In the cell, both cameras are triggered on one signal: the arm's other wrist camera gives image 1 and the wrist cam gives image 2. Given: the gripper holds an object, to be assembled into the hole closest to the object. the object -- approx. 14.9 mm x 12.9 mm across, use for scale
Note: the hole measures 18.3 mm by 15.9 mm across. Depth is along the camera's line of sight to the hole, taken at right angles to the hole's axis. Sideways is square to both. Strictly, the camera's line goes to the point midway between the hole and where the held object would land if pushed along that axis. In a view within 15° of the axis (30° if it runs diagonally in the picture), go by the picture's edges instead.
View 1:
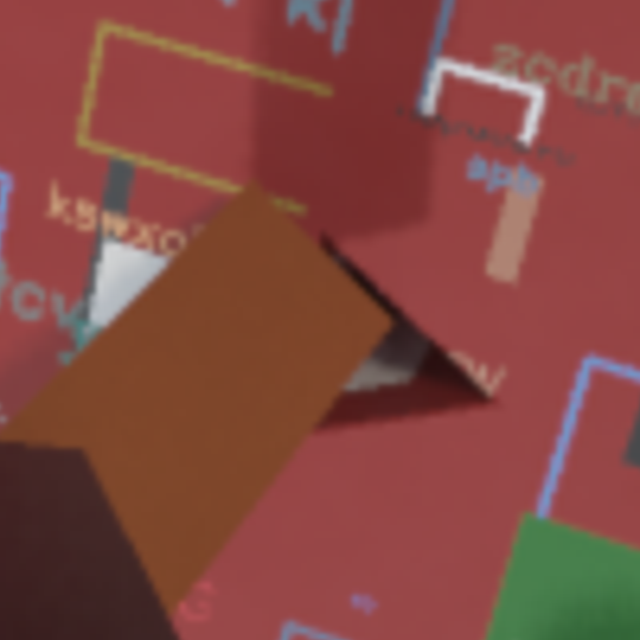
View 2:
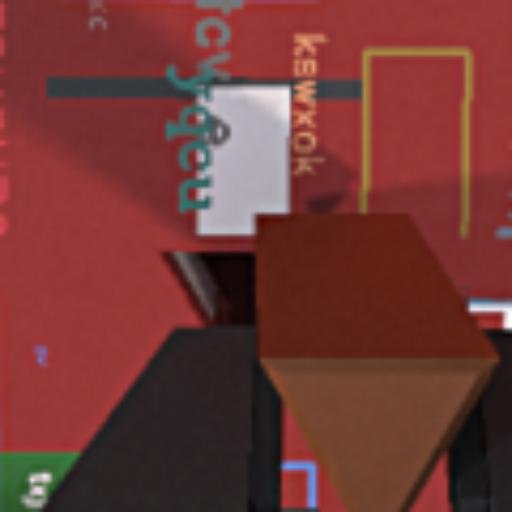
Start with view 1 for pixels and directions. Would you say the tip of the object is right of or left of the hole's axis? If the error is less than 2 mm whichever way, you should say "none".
left
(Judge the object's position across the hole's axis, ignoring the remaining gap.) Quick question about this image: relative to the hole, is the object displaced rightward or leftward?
It's displaced leftward.
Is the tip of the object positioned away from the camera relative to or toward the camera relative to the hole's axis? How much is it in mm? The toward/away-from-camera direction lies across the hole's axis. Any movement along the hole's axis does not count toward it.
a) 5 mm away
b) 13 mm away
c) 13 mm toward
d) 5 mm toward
d
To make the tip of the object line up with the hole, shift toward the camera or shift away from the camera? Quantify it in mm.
away, 5 mm
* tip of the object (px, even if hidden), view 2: (330, 255)
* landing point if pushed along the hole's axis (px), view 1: (305, 254)
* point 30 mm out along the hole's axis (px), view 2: (253, 387)
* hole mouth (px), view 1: (361, 359)
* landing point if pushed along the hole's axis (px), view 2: (328, 245)
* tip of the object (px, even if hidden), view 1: (288, 280)
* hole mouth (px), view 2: (254, 305)
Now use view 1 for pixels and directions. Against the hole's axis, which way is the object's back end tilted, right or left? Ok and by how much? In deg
left, 4°
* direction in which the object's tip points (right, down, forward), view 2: [-0.04, -0.05, 1.00]
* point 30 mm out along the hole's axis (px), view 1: (254, 547)
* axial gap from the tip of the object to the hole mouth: 5 mm
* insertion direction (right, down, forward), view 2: [-0.03, -0.12, 0.99]
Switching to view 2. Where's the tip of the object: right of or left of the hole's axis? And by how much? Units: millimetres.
right, 7 mm
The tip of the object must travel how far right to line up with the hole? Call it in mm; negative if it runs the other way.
-7
